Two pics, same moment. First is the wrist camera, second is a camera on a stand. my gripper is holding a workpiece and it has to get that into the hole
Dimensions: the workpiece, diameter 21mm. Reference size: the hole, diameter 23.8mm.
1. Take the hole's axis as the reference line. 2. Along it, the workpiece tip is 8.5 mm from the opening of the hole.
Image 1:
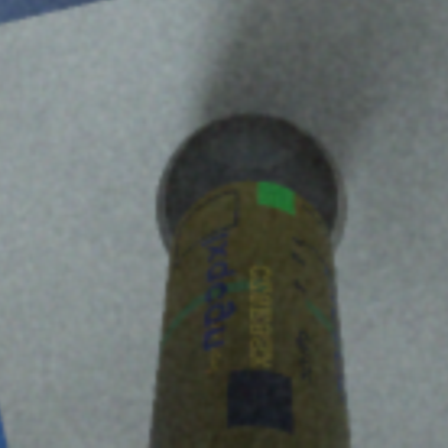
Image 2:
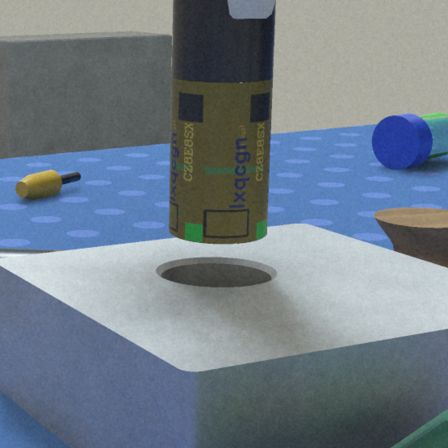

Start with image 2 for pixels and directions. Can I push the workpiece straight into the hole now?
Yes. It's lined up and straight, so guide it straight in.
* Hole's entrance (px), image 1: (251, 207)
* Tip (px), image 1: (251, 258)
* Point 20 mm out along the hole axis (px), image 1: (249, 341)
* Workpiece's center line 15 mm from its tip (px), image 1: (250, 371)
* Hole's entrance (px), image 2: (216, 271)
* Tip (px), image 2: (217, 233)
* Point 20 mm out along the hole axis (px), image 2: (218, 180)
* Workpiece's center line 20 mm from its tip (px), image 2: (220, 141)
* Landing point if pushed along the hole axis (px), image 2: (216, 271)
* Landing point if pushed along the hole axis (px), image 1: (252, 207)
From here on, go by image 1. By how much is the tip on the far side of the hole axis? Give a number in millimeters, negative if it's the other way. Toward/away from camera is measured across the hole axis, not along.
0.0
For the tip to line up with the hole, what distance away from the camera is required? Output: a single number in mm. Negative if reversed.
0.0
